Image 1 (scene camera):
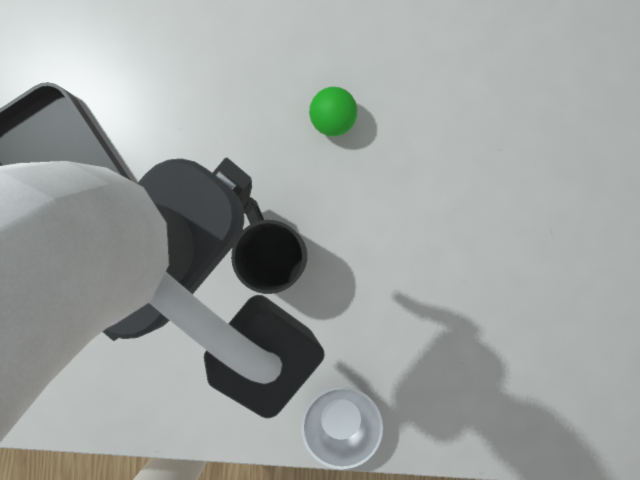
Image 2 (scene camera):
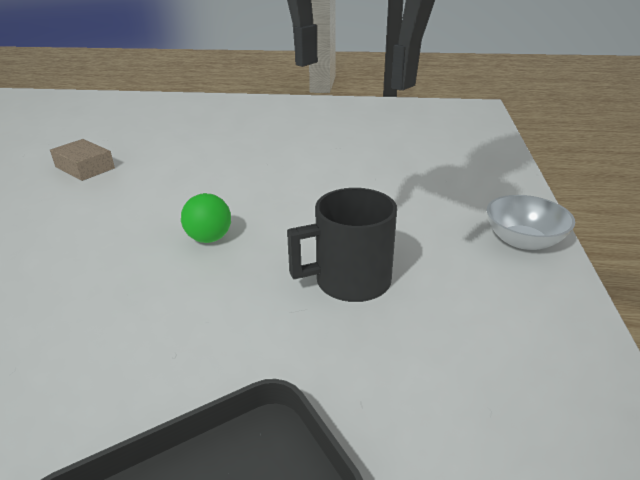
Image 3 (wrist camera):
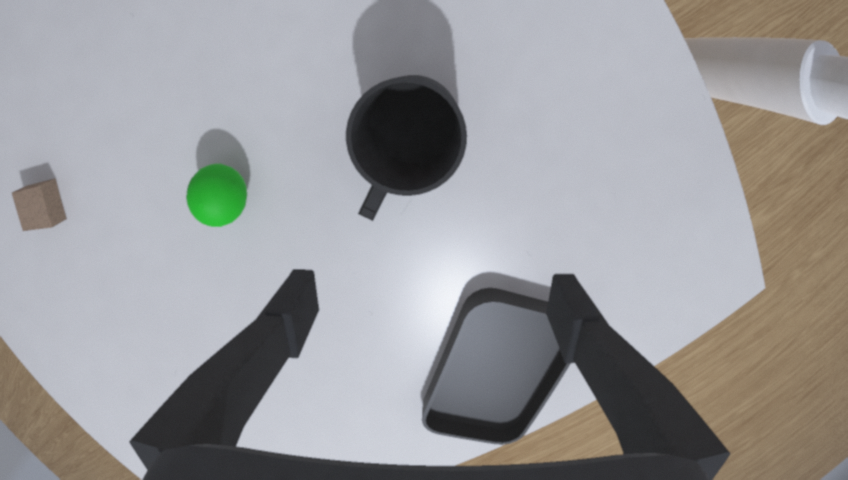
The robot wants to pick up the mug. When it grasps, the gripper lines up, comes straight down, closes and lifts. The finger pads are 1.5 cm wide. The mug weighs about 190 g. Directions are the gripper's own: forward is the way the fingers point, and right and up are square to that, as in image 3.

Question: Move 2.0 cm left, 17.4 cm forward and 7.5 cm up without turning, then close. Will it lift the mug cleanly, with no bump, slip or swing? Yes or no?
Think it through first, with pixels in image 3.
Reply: Open fingertips: [349, 69] and [465, 68]
Their height above the table: 3.8 cm
Way in: clear.
The fingers overlap it by 4.5 cm from their tips.
They only catch its edge, so the first finger pushes it aside.
Answer: No
